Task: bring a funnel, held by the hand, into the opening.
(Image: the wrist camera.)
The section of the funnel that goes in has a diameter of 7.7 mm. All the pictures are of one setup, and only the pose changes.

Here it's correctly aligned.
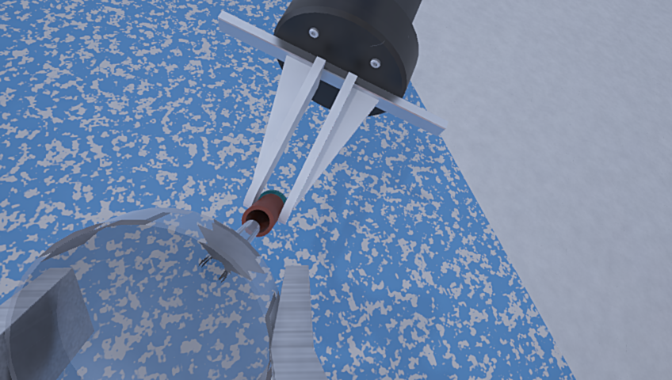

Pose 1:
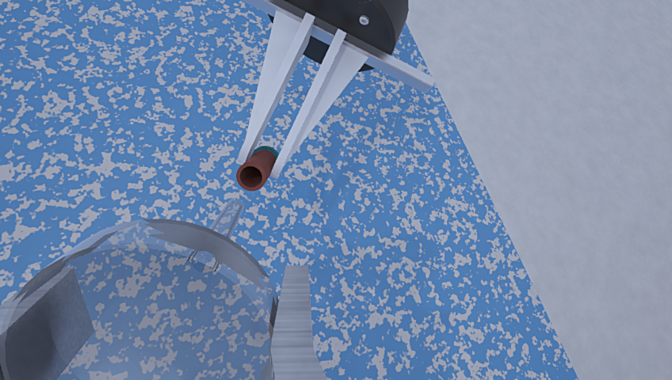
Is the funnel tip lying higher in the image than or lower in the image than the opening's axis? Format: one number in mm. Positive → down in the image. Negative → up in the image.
4.0
